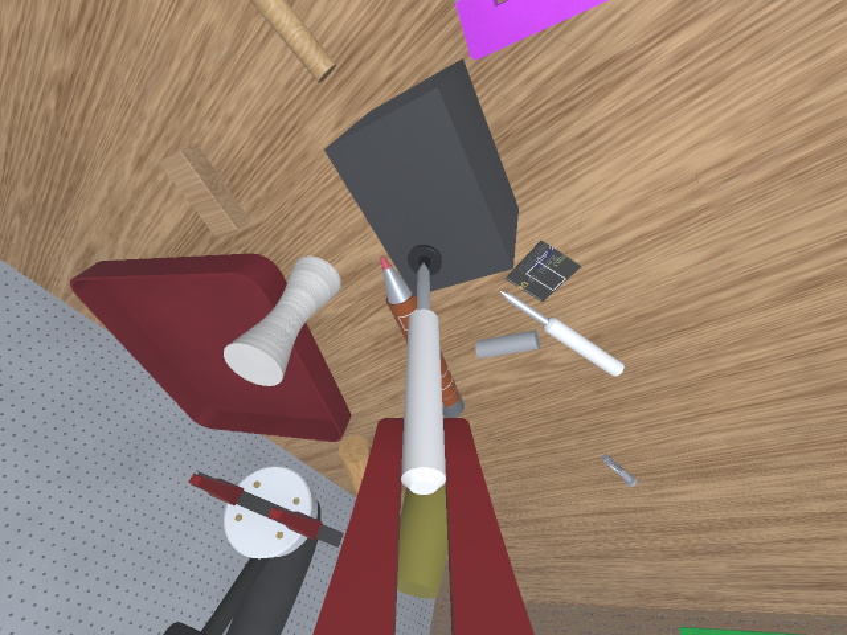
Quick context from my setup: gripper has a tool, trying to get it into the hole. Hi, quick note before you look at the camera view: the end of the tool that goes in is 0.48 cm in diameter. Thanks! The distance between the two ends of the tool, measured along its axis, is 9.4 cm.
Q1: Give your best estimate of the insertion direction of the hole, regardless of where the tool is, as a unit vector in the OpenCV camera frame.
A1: [0.22, -0.65, 0.73]
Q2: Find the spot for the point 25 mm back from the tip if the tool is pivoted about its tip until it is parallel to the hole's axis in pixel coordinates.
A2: [408, 301]
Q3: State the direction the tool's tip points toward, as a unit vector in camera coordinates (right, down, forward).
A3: [0.00, -0.63, 0.77]
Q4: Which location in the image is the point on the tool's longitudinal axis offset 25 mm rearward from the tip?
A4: [423, 300]
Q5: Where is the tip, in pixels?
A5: [423, 263]
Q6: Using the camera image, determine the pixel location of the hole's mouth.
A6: [424, 262]
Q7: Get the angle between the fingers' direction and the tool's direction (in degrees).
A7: 0 deg
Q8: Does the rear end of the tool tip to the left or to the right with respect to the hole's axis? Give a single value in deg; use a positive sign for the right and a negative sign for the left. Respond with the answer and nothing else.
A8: 11
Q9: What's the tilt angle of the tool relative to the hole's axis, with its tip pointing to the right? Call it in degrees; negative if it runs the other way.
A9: -11
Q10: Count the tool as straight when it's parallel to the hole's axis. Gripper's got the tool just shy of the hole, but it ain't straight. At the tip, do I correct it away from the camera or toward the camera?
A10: Toward
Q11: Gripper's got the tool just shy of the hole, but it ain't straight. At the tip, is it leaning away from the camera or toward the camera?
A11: Away
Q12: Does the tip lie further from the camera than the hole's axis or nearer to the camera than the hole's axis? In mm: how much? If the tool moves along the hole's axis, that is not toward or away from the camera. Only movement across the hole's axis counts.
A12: 0 mm
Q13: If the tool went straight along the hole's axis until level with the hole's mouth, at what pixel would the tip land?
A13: [424, 261]
